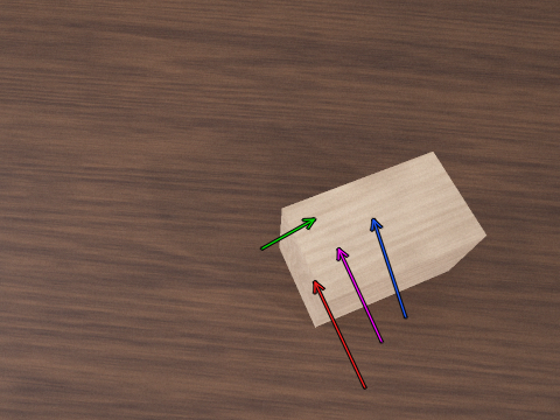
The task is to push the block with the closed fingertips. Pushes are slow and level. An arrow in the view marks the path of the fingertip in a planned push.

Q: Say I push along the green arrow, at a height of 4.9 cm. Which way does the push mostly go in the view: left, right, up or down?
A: right

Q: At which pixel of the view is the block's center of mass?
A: [372, 242]

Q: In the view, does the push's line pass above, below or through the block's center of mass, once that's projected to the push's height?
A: Above it

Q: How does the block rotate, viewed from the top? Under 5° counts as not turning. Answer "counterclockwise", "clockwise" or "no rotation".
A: clockwise
